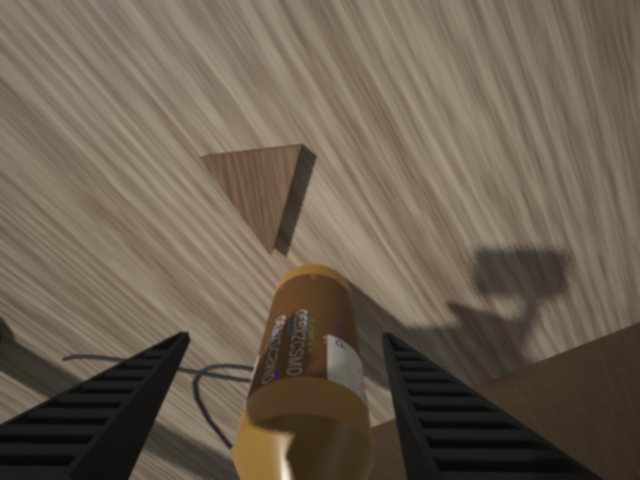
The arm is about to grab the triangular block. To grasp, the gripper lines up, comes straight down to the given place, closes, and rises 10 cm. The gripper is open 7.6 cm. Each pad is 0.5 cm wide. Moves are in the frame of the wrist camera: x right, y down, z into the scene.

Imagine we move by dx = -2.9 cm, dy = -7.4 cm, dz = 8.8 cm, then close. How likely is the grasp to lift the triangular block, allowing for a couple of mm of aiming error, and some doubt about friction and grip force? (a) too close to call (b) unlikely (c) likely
c
